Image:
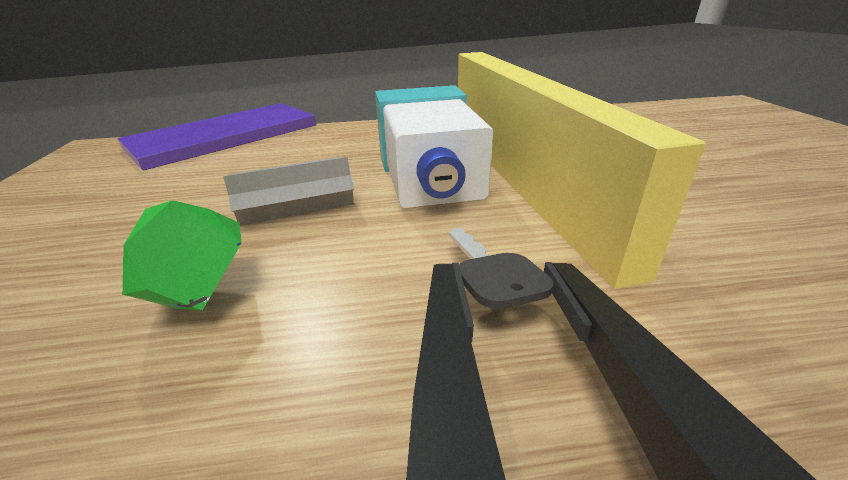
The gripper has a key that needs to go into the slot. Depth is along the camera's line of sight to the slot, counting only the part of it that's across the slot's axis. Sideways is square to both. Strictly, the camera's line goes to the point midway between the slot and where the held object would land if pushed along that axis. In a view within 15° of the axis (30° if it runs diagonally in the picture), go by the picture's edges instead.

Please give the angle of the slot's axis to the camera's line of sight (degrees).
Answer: 27.4

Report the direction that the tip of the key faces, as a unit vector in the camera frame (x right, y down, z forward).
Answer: [-0.33, -0.43, 0.84]

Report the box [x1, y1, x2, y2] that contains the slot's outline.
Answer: [434, 174, 452, 181]

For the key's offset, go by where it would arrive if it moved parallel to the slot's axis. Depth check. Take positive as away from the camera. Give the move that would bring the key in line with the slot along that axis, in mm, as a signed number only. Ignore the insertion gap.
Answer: -10

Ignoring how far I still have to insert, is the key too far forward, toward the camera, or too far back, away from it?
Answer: It's too far back.

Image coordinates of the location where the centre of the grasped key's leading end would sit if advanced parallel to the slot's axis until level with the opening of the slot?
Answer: (440, 199)

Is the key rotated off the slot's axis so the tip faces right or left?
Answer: Left

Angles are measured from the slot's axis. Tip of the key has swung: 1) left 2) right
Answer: 1

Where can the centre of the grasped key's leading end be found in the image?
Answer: (455, 230)

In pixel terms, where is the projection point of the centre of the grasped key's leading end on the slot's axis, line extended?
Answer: (459, 206)

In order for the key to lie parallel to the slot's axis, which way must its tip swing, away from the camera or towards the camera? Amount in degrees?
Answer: 1.3° towards

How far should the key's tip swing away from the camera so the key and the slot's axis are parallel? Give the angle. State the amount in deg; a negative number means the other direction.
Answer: -1.3

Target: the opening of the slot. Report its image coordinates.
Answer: (443, 177)
